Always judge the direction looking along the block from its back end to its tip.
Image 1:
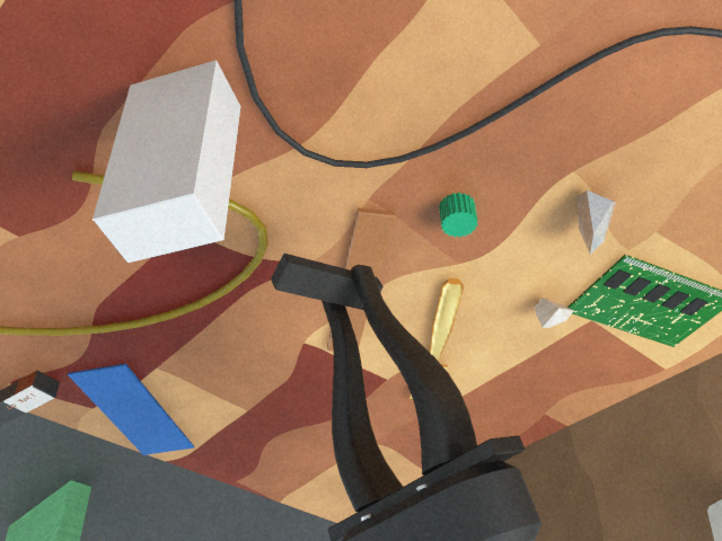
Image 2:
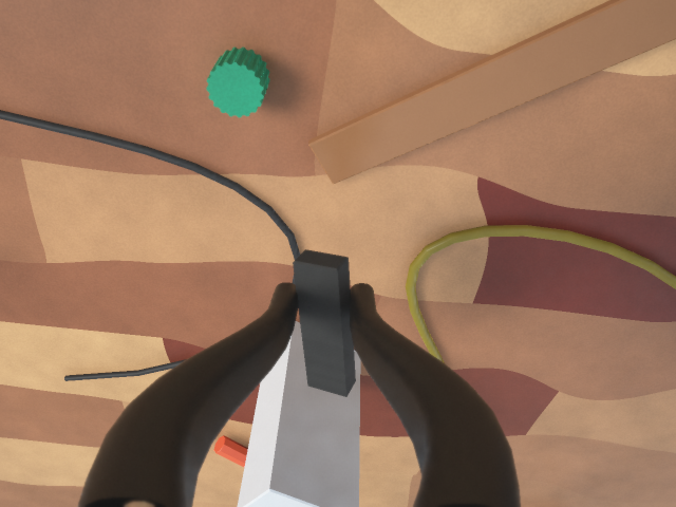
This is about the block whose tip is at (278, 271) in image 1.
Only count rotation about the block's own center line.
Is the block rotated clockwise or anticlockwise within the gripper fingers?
clockwise
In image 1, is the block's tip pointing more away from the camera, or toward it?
toward
